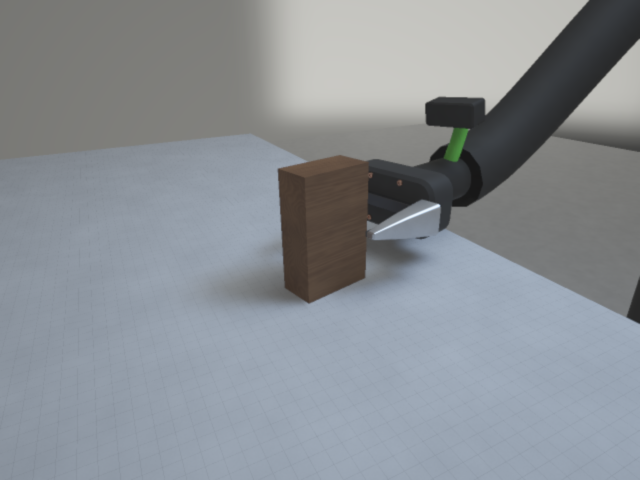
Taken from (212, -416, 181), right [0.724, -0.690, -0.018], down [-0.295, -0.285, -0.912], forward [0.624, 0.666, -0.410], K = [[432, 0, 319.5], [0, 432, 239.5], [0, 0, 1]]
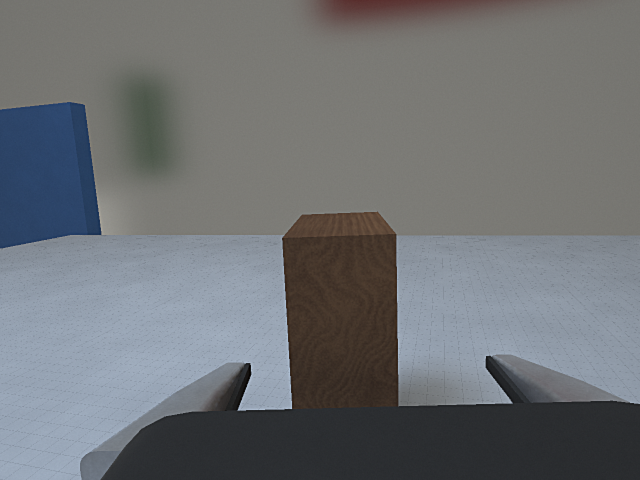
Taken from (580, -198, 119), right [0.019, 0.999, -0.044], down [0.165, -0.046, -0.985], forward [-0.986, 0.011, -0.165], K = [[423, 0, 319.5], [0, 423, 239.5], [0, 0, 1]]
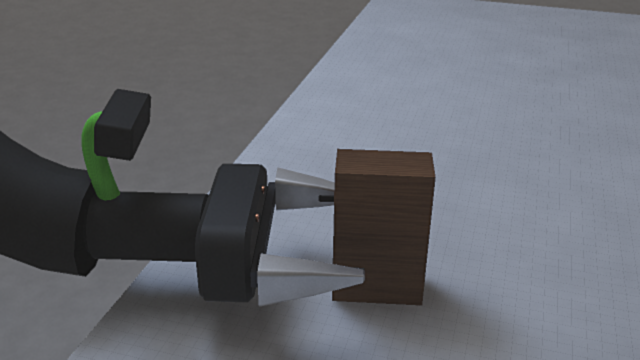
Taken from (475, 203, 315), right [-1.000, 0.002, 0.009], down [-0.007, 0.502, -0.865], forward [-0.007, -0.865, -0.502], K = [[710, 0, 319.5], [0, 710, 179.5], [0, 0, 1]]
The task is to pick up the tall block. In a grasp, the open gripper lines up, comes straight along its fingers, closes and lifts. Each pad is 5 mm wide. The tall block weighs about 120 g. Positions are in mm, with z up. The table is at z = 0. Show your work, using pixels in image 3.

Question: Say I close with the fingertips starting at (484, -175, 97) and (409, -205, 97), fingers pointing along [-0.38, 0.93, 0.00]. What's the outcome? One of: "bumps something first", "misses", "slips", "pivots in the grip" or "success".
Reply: Open fingertips: (300, 177) and (416, 154)
Their height above the table: 97 mm
Way in: clear.
The fingers overlap it by 21 mm from their tips.
They meet a corner or a slope.
That's too steep for friction to hold.
Answer: slips
